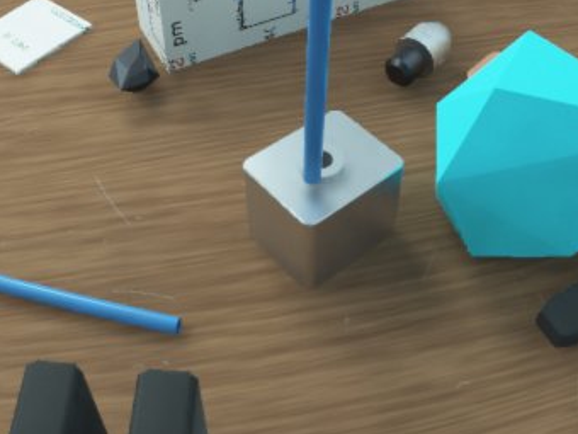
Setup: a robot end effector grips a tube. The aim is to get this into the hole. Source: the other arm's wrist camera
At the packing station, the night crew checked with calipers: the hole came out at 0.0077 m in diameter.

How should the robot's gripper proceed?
Tilt the tube's back end 4° away from the viewer, pivoting on its tip. Shift the tube 2 mm to the right and 8 mm away from the viewer. Then guide it straight in.
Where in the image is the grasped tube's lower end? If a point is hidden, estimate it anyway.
[311, 177]
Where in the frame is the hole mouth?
[320, 159]
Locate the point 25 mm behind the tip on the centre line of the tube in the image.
[314, 119]
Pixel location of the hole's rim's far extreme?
[320, 150]
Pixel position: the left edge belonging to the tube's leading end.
[302, 177]
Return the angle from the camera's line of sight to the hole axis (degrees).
44
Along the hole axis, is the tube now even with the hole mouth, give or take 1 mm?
yes
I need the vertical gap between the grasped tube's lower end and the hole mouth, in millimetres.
0
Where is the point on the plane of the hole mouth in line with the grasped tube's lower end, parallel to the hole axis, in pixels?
[311, 178]
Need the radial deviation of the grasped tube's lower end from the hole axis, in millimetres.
8
